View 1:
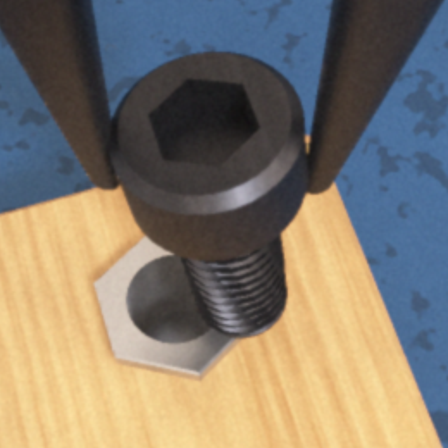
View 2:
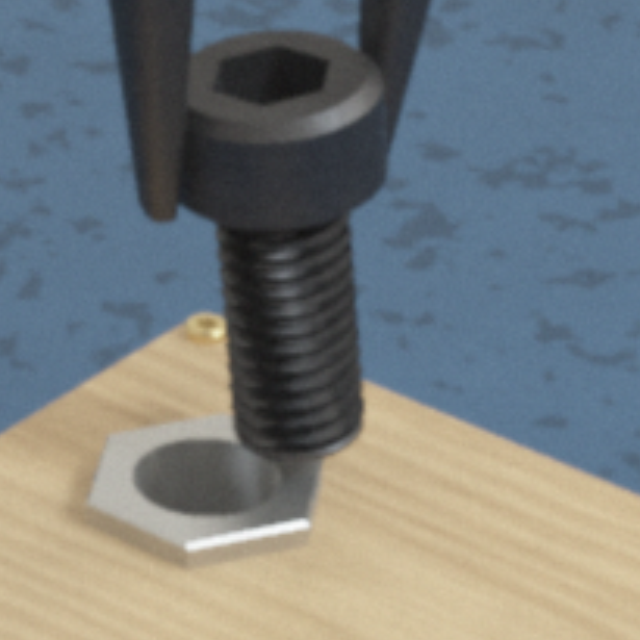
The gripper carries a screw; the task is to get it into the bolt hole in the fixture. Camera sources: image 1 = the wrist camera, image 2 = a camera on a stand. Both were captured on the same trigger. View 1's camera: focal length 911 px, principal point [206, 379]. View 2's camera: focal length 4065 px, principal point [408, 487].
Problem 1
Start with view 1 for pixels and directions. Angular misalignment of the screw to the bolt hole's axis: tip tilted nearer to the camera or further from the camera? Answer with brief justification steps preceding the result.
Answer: If it were straight, the screw would be seen about 26° from end-on
It's seen about 28° from end-on
Its upper end leans 28 - 26 = 2° further from the camera, so its tip points nearer to the camera
=> nearer
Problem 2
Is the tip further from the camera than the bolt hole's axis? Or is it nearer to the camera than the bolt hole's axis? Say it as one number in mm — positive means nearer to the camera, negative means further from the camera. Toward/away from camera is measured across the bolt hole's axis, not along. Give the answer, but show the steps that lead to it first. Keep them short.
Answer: View 1: tip at [242, 298], bolt hole at [175, 298]
View 2: tip at [299, 428], bolt hole at [206, 477]
Let g be the gap along the axis, d the offset away from view 1's camera, and s the offset to the right in view 1
s ≈ 11.6 mm
In view 1 it looks -1.8 mm out along the axis: 0.44 g + 0.9 d - 0.07 s = -1.8
In view 2 it looks 6.1 mm out along the axis: 0.84 g + 0.41 d + 0.34 s = 6.1
Solving: g = 4.1 mm, d = -3.1 mm
=> 3.1
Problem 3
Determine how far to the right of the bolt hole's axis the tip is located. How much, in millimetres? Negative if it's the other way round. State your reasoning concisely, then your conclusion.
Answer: Tip at [242, 298], bolt hole at [175, 298]
Gap along the axis ≈ 3.9 mm
Pushed straight in, it lands at [242, 308]
Its miss has a component of 66.2 px to the right
Scale that way ≈ 5.72 px/mm
Offset = 66.2 / 5.72 = 11.6 mm
=> 11.6
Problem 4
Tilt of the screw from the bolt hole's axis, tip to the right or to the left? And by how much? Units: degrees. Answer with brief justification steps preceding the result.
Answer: Tip at [242, 298]
30 mm back along its center line: [220, 199]
If it were straight, that would be at [242, 205]
The difference has a component of 21.4 px to the left
At about 7.15 px/mm, that's 21.4 / 7.15 = 3.0 mm
Its upper end leans asin(3.0 / 30) = 6° that way, so its tip points to the right
=> right, 6 deg
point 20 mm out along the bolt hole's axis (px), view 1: [166, 242]
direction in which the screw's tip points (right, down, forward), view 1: [0.14, 0.38, 0.91]
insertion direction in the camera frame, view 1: [0.04, 0.35, 0.94]
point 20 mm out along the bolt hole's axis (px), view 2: [210, 329]
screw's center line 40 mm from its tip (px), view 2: [275, 131]
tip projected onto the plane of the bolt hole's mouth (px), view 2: [298, 456]
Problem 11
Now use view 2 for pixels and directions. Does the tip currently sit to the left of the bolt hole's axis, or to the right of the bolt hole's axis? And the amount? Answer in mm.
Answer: right, 10.7 mm
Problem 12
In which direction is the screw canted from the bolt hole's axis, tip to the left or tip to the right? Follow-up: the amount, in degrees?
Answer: right, 6 deg
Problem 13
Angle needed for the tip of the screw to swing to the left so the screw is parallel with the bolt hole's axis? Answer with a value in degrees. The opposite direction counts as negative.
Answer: 6
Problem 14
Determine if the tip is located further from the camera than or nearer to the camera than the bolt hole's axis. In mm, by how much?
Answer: further, 5.3 mm
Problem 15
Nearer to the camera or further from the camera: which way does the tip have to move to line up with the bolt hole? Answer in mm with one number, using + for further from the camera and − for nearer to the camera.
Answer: -5.3
